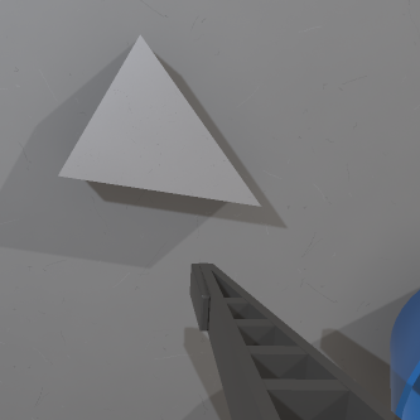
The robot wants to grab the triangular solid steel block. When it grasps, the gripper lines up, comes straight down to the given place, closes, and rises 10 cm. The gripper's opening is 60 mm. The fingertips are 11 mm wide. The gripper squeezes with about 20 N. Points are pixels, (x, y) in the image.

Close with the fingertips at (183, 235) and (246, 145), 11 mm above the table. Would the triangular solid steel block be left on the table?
Yes
